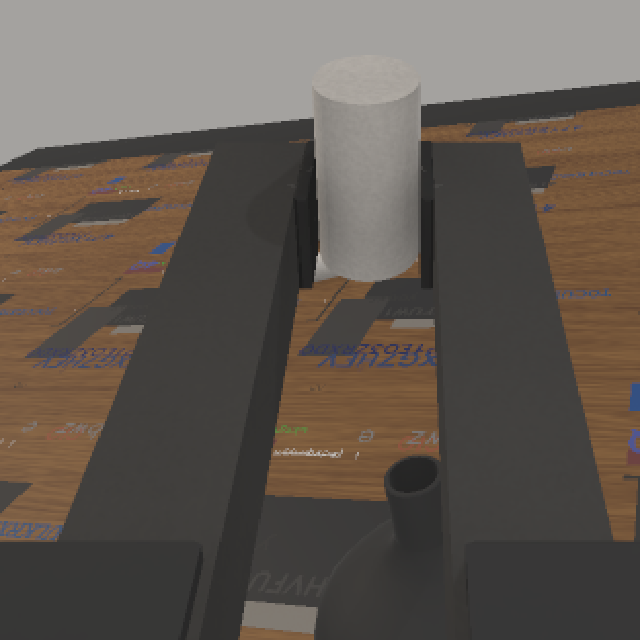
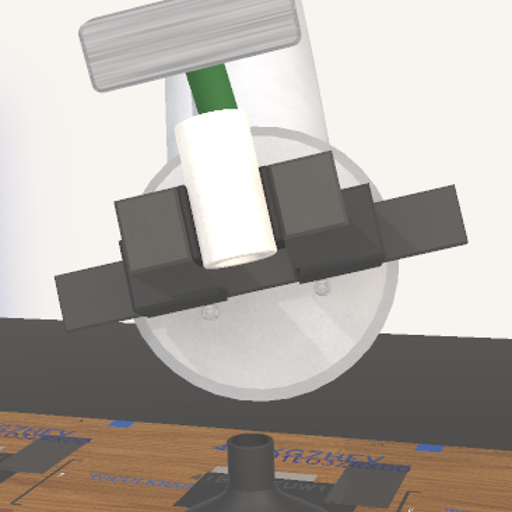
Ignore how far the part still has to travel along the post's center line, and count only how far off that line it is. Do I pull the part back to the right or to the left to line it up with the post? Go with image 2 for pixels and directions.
right
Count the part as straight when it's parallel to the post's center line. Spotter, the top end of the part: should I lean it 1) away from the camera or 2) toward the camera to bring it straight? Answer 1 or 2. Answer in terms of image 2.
2
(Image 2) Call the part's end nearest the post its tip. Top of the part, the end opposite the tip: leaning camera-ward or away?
Away
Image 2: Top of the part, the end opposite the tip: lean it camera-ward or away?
Camera-ward
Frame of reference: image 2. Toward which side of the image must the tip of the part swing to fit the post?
Left
